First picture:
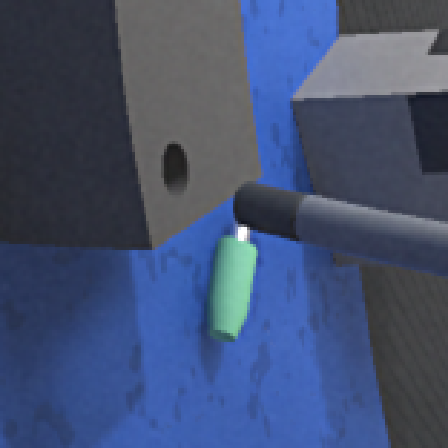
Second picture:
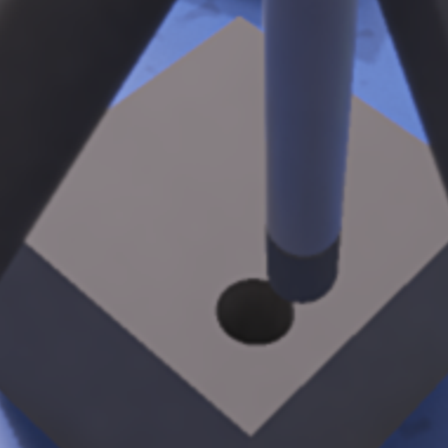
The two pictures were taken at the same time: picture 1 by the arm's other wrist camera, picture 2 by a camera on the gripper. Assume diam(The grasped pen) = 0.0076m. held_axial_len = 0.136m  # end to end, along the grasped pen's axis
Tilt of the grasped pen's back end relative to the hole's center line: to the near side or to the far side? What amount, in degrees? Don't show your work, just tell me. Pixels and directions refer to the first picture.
Near side, 13°
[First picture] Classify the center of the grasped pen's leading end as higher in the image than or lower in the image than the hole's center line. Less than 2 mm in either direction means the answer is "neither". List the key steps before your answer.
Leading end at (243, 203), hole at (175, 169)
Gap along the axis ≈ 12.2 mm
Pushed straight in, it lands at (180, 203)
Its miss has a component of 34.0 px toward the bottom of the picture
Scale that way ≈ 6.18 px/mm
Offset = 34.0 / 6.18 = 5.5 mm
Answer: Lower
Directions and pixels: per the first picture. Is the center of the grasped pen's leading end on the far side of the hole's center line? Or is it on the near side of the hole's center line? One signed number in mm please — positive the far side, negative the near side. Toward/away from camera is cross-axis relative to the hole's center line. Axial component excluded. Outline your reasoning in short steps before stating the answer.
The first picture: leading end at (243, 203), hole at (175, 169)
The second picture: leading end at (302, 271), hole at (255, 311)
Let g be the gap along the axis, d the offset away from the first picture's camera, and s the offset downward in the first picture
s ≈ 5.5 mm
In the first picture it looks 11.1 mm out along the axis: 0.86 g + 0.51 d - 0.01 s = 11.1
In the second picture it looks 4.4 mm across the axis (right is positive): 0.78 d + 0.63 s = 4.4
Solving: g = 12.3 mm, d = 1.2 mm
Answer: +1.2
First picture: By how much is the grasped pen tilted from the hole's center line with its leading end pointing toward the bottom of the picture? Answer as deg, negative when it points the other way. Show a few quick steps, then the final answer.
Leading end at (243, 203)
30 mm back along its center line: (398, 240)
If it were straight, that would be at (415, 199)
The difference has a component of 38.5 px toward the bottom of the picture
At about 6.69 px/mm, that's 38.5 / 6.69 = 5.8 mm
Its back end leans asin(5.8 / 30) = 11° that way, so its leading end points toward the top of the picture
Answer: -11
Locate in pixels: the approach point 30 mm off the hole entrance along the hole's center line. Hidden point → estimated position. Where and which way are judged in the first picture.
(337, 166)
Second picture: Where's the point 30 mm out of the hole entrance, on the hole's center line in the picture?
(277, 125)
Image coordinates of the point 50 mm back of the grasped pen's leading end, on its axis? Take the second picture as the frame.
(310, 35)
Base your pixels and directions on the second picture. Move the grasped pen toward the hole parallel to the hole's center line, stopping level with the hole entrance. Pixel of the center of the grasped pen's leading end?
(292, 343)
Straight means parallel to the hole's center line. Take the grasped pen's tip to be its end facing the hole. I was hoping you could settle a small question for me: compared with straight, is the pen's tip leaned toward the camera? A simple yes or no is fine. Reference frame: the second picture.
No
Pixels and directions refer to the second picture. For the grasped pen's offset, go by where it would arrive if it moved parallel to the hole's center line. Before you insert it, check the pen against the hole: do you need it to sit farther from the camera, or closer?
Farther
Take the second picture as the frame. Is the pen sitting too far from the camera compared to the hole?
No
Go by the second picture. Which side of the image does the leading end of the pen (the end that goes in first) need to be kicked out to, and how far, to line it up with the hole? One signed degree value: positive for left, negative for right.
3°
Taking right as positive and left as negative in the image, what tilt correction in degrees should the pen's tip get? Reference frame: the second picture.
-3°
